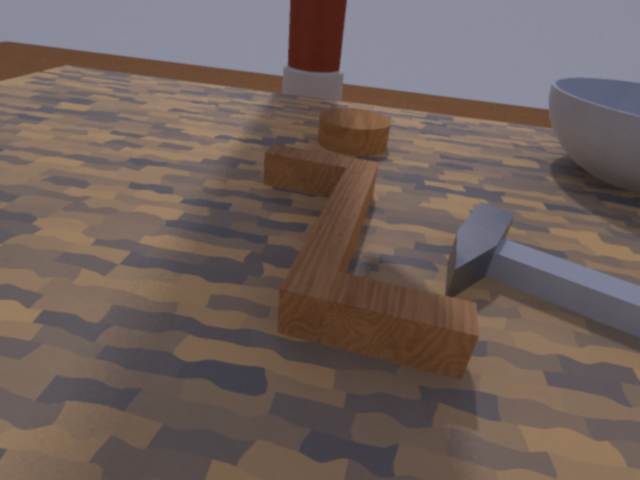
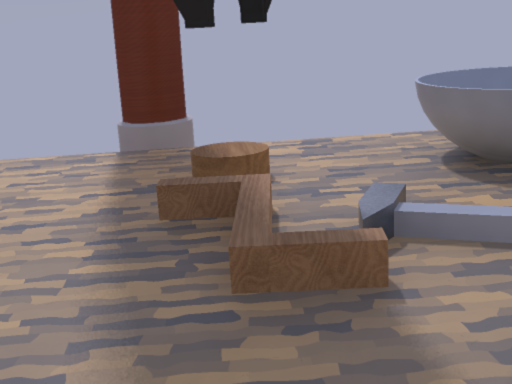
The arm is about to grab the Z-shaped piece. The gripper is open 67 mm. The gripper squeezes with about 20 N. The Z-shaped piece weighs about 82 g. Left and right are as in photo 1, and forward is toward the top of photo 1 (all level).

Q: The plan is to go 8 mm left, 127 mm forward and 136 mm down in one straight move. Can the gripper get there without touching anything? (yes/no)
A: no
